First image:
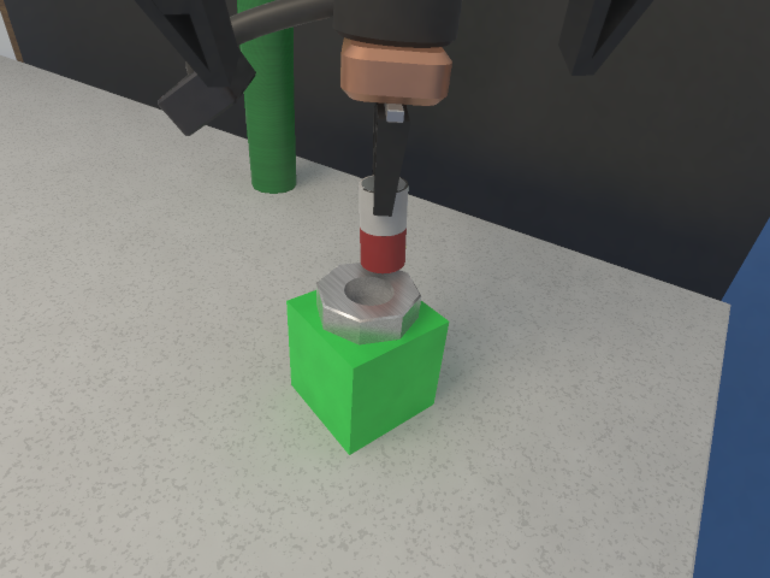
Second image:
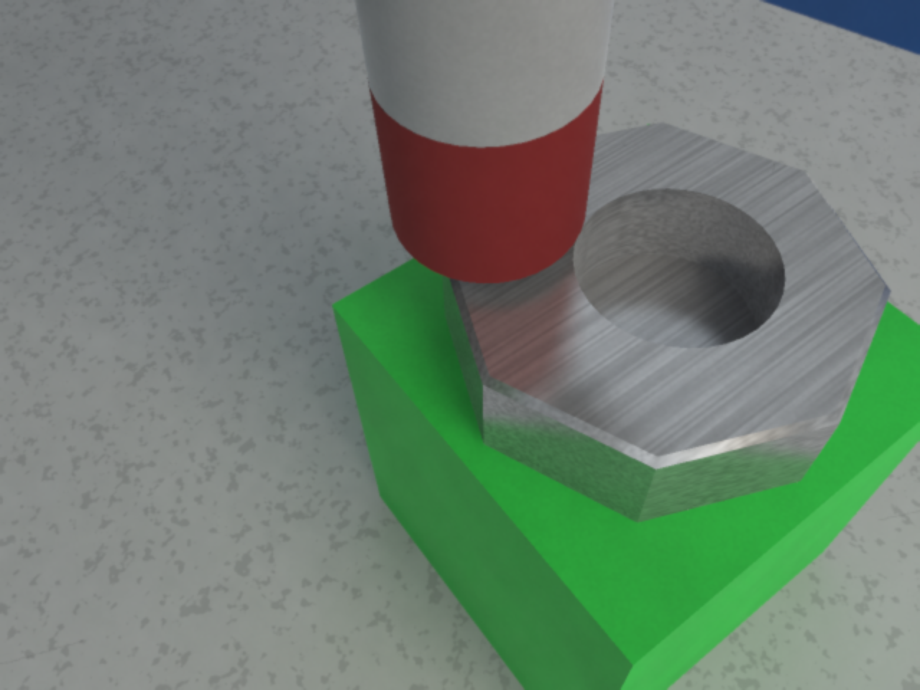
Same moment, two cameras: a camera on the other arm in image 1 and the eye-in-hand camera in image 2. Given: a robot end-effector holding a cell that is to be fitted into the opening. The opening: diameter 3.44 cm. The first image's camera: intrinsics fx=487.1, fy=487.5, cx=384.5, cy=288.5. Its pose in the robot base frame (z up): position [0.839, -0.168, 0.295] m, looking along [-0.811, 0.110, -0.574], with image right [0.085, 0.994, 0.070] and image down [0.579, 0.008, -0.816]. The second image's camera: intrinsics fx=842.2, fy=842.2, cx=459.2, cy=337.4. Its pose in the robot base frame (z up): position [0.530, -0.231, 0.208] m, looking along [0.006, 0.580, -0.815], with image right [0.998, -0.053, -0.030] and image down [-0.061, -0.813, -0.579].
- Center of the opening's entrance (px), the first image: [369, 290]
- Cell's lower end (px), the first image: [382, 261]
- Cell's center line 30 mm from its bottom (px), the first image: [383, 225]
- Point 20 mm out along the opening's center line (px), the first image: [370, 265]
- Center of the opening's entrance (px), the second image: [677, 262]
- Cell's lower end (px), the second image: [487, 205]
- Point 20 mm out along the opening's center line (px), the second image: [702, 173]
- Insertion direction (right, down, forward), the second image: [0.03, 0.58, 0.81]
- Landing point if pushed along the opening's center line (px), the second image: [487, 222]
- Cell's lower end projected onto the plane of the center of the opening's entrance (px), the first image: [382, 266]

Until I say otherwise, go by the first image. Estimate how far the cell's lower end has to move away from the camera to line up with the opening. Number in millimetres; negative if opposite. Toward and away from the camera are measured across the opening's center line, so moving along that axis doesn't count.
-31.7

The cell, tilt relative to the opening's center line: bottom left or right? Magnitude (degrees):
Right, 3 degrees

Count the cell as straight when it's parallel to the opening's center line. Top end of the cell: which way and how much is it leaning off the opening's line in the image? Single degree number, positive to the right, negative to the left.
-3°

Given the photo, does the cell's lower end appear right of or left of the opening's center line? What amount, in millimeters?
Right, 8.1 mm

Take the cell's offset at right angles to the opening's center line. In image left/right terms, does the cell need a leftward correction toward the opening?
Yes

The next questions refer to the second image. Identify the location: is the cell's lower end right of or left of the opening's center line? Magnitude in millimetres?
Left, 32.5 mm

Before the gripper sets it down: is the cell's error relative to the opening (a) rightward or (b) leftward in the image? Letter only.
b
